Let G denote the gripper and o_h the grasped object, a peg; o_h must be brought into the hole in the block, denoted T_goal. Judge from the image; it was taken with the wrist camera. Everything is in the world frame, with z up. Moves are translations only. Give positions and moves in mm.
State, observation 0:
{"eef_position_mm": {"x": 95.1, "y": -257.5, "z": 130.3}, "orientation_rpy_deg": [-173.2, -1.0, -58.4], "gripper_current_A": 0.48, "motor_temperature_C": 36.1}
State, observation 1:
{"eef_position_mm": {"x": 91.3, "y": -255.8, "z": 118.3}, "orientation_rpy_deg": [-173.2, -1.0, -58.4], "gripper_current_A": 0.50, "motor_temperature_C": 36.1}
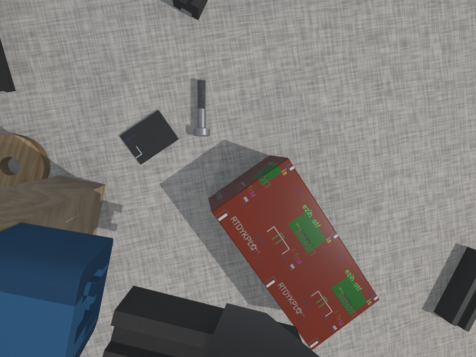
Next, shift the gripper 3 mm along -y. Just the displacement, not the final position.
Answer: {"x": 0.0, "y": -3.0, "z": 0.0}
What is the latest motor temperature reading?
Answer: 36.1 C
